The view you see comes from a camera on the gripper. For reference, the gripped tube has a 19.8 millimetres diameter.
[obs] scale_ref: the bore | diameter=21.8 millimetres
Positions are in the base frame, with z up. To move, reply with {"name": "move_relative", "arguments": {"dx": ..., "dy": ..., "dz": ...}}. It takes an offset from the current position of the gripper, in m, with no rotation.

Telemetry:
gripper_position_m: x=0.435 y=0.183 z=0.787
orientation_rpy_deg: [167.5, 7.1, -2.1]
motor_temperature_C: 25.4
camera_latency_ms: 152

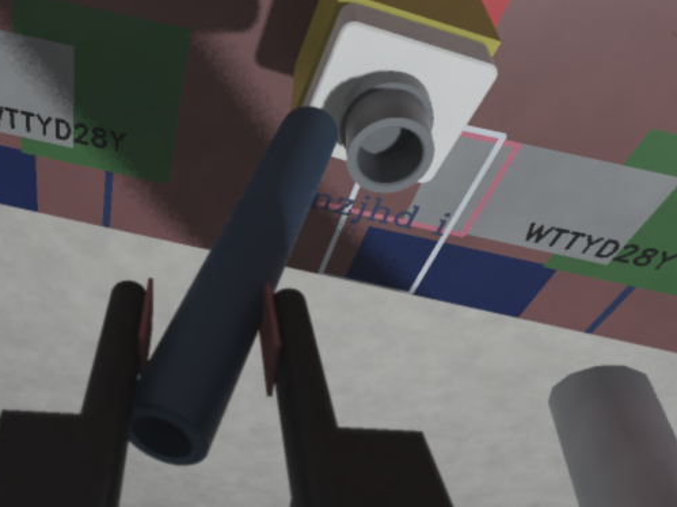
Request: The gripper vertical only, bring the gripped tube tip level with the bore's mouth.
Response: {"name": "move_relative", "arguments": {"dx": 0.000, "dy": 0.000, "dz": -0.004}}
